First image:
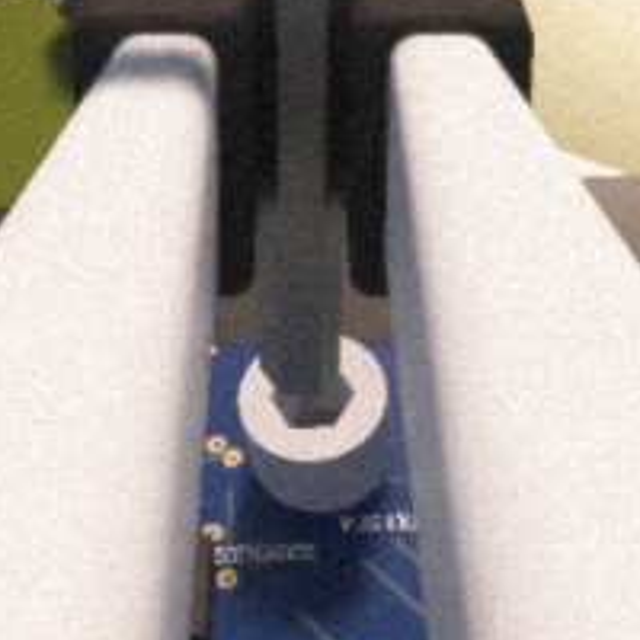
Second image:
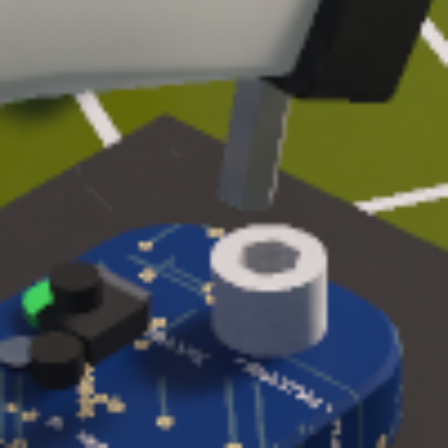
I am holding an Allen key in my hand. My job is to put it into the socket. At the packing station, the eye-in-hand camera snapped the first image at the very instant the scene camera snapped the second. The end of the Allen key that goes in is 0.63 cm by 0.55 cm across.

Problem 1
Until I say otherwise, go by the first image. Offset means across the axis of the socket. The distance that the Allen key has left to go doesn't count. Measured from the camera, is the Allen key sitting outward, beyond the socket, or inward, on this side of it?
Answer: Inward
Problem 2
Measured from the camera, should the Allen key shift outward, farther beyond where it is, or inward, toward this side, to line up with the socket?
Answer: Outward
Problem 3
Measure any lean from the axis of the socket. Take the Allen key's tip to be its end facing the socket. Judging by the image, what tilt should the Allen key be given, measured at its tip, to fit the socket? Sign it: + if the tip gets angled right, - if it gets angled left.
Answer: 8°
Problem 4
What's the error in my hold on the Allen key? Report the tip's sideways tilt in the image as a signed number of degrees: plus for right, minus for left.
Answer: -8°
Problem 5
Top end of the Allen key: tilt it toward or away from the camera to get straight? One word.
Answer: toward
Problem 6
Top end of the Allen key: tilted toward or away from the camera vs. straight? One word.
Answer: away
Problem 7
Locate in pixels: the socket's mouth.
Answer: (312, 395)
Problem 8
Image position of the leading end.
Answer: (299, 371)
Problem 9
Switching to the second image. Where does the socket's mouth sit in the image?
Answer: (268, 257)
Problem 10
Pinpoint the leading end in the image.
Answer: (245, 198)
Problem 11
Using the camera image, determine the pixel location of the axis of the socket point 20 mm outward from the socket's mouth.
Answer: (264, 94)
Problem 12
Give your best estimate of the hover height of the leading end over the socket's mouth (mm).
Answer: 9.0
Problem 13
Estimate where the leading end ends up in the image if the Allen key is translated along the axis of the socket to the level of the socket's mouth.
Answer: (247, 270)
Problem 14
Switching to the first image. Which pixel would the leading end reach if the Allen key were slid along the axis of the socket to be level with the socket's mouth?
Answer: (311, 430)
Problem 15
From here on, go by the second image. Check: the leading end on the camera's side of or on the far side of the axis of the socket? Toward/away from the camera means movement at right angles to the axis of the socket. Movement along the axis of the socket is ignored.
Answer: camera's side
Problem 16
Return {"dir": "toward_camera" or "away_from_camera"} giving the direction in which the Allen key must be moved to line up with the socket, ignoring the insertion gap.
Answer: {"dir": "away_from_camera"}
